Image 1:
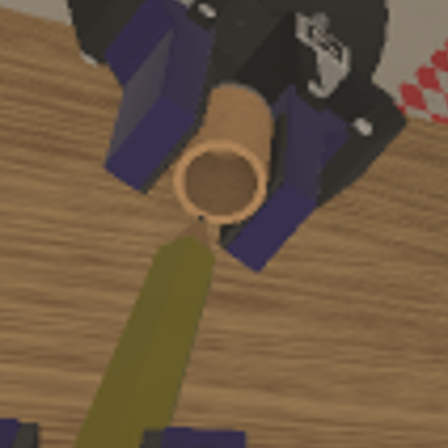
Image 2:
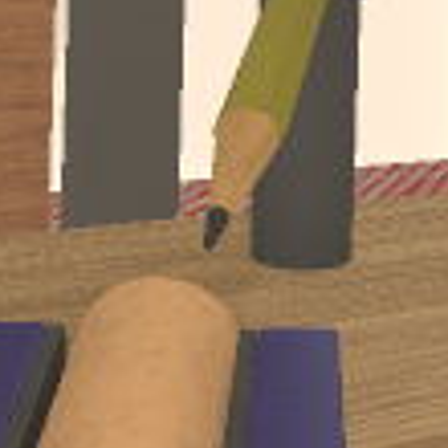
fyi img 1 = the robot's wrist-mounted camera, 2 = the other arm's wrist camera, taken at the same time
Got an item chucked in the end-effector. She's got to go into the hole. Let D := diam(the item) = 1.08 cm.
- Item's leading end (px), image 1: [202, 217]
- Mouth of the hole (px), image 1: [220, 182]
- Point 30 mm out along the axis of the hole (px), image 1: [206, 261]
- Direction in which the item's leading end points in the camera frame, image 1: [0.02, -0.15, 0.99]
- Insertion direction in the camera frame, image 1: [0.00, -0.33, 0.95]
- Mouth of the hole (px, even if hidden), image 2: [160, 350]
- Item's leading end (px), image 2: [207, 247]
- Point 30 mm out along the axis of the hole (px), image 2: [194, 209]
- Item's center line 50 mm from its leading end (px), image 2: [279, 47]
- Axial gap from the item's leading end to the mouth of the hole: 19.2 mm
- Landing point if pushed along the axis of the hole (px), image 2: [187, 343]
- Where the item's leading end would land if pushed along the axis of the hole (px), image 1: [211, 170]
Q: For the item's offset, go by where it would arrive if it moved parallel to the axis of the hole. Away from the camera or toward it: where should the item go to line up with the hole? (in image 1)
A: Away from it
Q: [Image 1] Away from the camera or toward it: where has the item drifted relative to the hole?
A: Toward it
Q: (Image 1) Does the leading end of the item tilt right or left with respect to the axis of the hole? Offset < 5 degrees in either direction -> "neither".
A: neither
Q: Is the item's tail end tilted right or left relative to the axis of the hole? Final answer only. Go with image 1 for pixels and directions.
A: Left
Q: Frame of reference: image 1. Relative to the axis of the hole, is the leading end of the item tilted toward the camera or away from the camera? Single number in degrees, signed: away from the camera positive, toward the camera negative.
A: 10.0
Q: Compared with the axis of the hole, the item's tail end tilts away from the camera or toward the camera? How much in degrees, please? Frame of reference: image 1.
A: Toward, 10.0 degrees
